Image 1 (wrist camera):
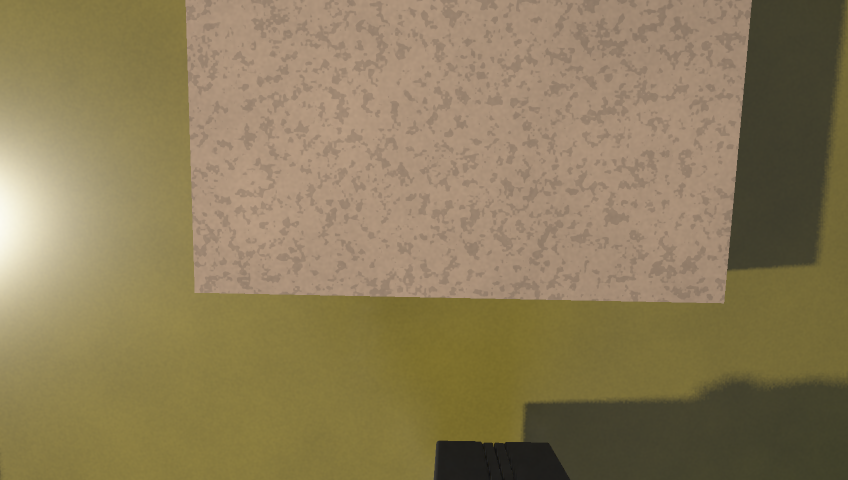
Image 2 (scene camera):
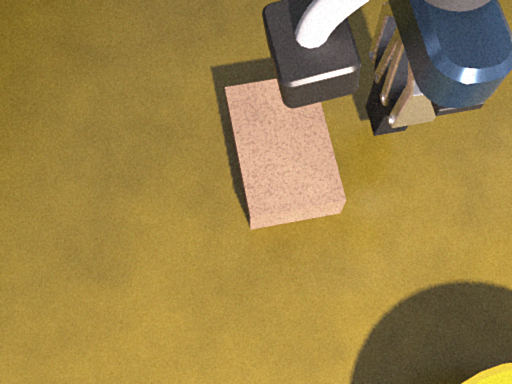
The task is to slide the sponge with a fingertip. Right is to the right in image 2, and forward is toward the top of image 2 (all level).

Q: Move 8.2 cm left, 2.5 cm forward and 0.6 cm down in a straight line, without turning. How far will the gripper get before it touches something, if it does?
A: About 3.6 cm
